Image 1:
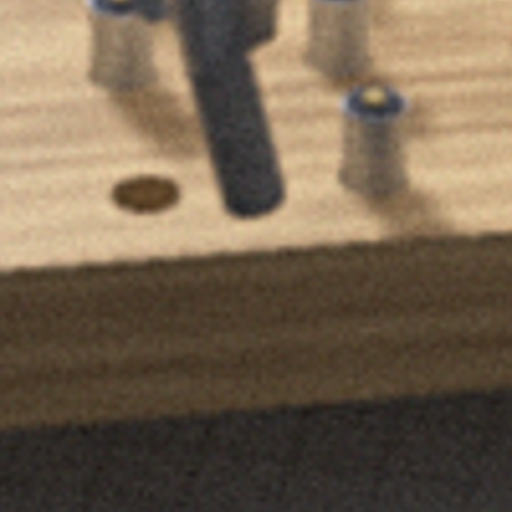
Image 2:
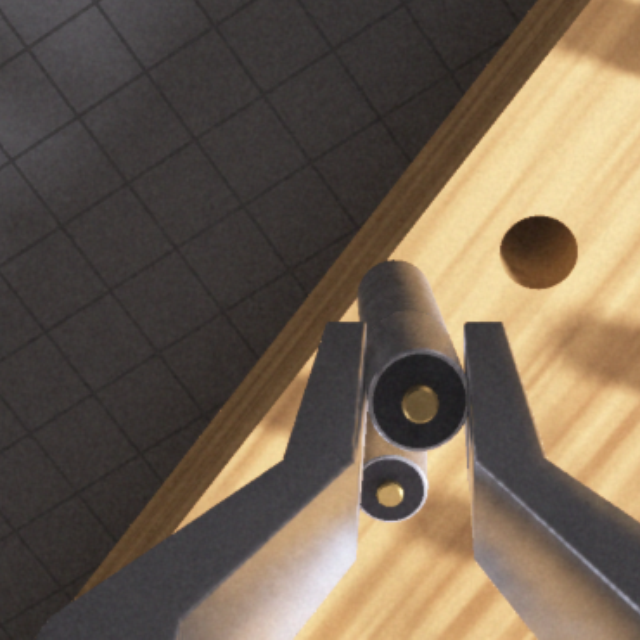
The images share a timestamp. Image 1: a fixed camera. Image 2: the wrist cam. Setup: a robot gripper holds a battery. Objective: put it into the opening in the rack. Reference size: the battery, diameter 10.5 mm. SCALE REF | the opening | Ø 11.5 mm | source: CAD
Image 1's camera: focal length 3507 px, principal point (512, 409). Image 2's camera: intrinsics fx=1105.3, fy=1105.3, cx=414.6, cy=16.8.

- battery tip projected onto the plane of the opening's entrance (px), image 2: (395, 274)
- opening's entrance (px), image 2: (538, 252)

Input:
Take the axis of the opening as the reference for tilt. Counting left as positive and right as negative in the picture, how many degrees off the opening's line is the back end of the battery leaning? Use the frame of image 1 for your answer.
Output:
11.7°

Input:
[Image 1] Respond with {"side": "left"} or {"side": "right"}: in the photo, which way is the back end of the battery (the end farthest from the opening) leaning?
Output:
{"side": "left"}
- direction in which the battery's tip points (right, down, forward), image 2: [-0.08, 0.01, 1.00]

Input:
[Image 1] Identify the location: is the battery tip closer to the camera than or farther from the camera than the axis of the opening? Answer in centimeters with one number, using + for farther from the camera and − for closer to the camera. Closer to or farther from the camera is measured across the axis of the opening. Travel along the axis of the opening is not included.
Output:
-1.30

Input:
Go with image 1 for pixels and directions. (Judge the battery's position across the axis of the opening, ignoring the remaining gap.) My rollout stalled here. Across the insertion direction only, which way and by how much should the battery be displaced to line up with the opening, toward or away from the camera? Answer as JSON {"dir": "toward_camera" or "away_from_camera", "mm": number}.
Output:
{"dir": "away_from_camera", "mm": 13.0}
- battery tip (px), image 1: (254, 199)
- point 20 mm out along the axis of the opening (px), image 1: (143, 86)
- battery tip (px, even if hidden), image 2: (394, 296)
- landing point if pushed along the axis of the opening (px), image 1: (255, 240)
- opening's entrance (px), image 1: (146, 194)

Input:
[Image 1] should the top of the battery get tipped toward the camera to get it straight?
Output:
no

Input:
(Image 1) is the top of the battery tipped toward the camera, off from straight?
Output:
yes
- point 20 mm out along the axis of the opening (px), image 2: (555, 314)

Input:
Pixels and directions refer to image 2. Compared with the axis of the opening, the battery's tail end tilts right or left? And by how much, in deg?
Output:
right, 5.8°
